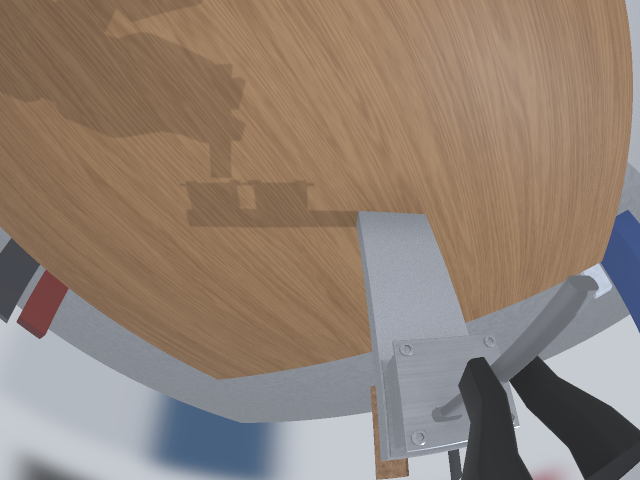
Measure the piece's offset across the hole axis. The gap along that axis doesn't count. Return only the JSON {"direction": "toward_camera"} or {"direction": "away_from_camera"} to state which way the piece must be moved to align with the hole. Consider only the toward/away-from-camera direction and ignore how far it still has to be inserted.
{"direction": "toward_camera"}
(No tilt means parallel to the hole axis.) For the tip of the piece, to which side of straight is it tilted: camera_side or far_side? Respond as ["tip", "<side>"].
["tip", "camera_side"]
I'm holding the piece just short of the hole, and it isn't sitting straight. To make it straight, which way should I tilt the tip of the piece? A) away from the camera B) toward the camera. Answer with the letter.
A
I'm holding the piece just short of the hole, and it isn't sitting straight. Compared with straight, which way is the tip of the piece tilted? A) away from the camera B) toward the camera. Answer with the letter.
B
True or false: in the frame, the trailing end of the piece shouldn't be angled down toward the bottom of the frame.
False
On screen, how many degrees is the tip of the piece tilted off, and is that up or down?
3°, down
